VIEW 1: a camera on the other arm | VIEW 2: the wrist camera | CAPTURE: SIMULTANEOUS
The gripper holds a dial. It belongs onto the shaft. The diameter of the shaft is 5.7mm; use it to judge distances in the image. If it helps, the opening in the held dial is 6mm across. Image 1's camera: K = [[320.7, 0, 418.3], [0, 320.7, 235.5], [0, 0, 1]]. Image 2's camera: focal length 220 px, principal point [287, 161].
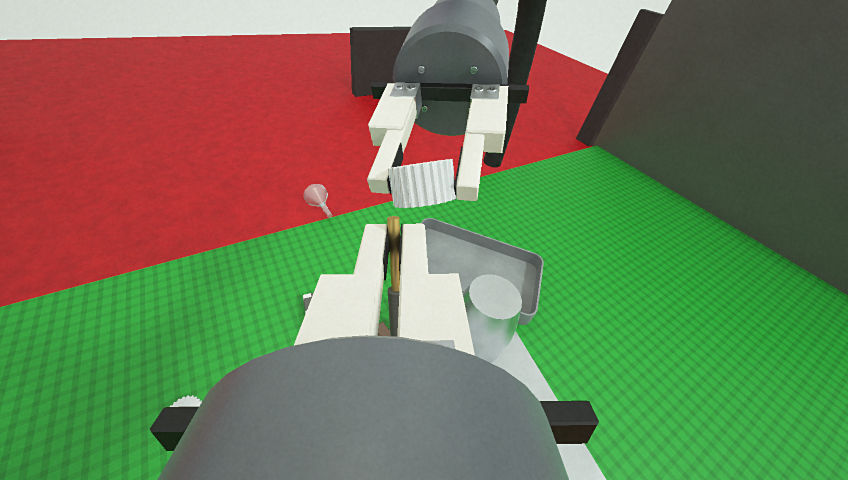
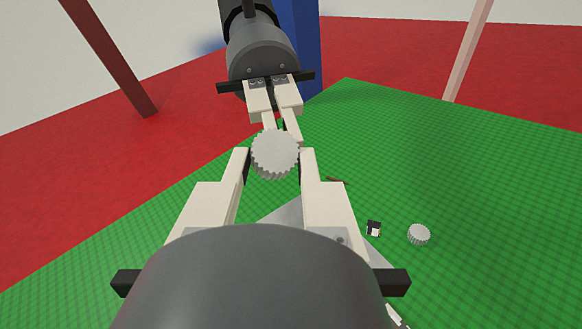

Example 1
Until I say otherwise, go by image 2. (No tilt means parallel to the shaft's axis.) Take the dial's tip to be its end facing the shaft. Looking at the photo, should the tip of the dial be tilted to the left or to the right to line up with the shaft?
To the right.
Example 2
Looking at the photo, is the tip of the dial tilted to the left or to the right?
To the left.
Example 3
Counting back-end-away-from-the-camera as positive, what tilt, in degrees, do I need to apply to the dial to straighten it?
3 degrees
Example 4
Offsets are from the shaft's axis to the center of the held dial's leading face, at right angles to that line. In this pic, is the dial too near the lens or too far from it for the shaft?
Too near
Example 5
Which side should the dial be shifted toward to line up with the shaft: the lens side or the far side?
the far side
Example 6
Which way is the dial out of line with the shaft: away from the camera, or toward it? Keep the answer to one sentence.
It is out of line toward the camera.
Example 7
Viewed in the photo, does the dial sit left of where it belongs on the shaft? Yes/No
Yes
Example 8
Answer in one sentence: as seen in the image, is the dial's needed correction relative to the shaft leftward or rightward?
Its needed correction is rightward.
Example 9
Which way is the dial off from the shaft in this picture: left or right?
left
